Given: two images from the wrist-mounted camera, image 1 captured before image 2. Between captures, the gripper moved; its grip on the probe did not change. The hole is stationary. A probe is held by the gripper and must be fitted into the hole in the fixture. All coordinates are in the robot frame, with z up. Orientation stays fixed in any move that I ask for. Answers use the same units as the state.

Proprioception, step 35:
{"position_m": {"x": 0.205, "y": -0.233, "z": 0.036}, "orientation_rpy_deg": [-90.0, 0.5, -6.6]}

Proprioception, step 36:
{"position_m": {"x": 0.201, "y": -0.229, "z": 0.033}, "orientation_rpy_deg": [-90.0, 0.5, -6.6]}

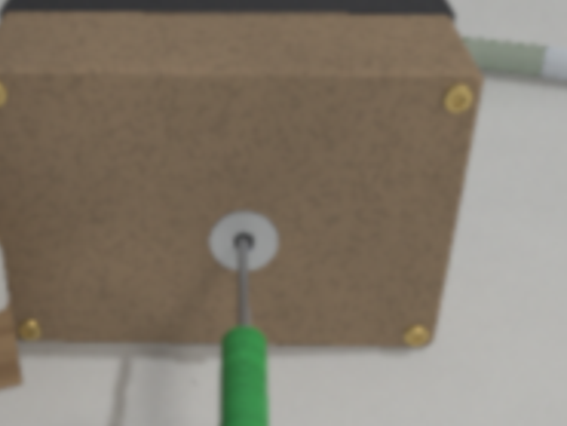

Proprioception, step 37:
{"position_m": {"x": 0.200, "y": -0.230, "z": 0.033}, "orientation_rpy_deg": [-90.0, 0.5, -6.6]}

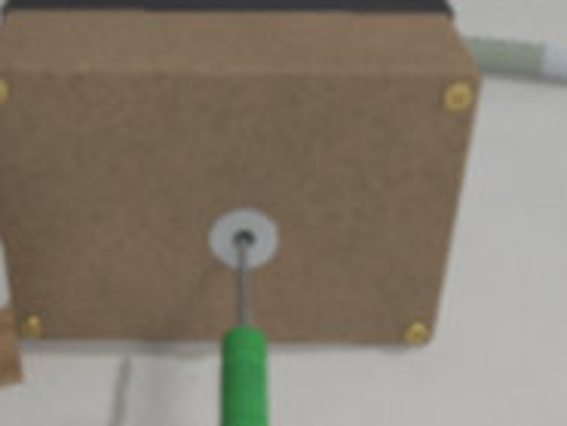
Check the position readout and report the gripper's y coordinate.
-0.230 m
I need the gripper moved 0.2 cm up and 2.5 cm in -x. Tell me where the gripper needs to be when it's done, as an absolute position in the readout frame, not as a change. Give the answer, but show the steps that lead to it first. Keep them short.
Now at {"x": 0.200, "y": -0.230, "z": 0.033}
Move by {"x": -0.025, "y": 0.000, "z": 0.002}
x: 0.200 - 0.025 = 0.175
y: -0.230 + 0.000 = -0.230
z: 0.033 + 0.002 = 0.035
So: {"x": 0.175, "y": -0.230, "z": 0.035}
